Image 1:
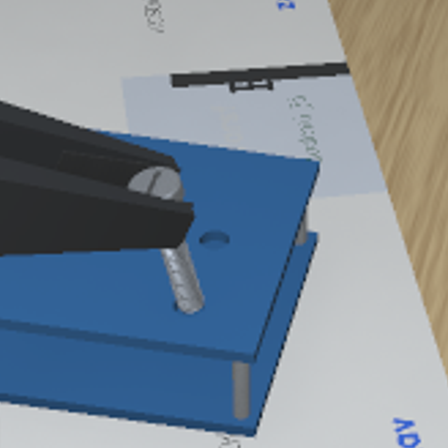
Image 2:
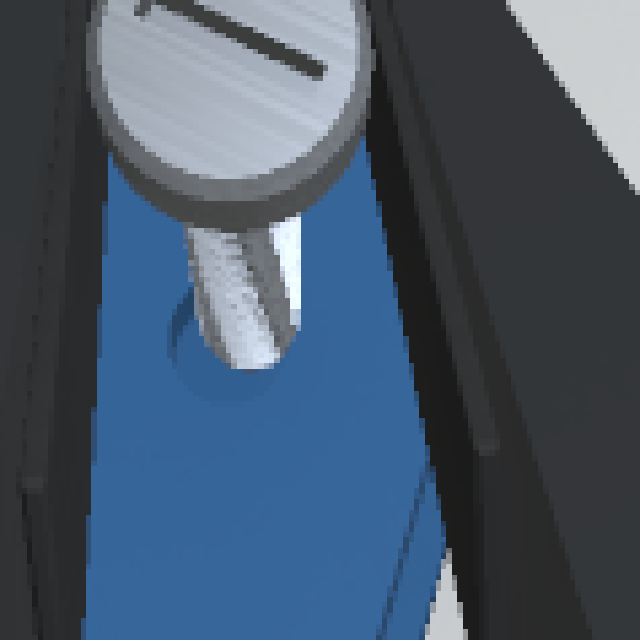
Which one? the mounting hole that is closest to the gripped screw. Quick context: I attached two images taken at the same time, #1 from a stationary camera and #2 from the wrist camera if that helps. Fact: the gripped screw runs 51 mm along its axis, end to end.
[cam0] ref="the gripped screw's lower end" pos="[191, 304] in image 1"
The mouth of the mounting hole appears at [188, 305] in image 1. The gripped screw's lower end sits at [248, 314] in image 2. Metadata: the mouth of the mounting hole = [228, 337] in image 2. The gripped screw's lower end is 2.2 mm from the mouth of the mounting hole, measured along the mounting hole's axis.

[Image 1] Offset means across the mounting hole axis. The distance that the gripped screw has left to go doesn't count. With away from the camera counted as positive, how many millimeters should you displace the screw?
1.7 mm
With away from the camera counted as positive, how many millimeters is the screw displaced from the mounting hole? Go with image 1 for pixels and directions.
-1.7 mm
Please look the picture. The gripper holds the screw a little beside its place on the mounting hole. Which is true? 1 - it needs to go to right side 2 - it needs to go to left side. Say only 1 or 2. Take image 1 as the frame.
2
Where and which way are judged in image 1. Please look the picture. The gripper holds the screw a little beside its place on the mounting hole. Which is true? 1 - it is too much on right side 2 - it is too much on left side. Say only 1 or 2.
1
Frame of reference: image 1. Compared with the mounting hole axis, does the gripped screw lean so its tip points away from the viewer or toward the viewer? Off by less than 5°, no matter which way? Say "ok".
ok
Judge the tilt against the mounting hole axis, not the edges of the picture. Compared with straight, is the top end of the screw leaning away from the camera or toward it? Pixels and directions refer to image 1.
Toward
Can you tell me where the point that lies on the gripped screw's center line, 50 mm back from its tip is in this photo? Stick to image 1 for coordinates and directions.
[154, 187]
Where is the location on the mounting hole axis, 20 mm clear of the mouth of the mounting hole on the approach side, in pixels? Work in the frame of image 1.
[186, 256]
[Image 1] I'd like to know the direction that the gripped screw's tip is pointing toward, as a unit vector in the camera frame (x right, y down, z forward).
[0.05, 0.72, 0.69]
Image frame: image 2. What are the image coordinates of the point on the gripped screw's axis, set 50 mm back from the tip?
[229, 50]
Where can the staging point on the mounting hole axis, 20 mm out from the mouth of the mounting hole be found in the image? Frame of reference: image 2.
[207, 201]
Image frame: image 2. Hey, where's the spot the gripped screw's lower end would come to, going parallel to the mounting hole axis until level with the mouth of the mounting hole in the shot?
[250, 327]
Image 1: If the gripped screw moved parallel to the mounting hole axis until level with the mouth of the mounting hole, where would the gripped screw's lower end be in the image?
[191, 309]
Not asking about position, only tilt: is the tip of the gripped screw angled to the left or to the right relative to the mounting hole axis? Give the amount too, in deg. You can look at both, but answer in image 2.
Left, 0.7°
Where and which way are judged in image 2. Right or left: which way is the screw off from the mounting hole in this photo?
It's off to the right.
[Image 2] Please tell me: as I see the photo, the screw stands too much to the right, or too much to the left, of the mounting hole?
Too much to the right
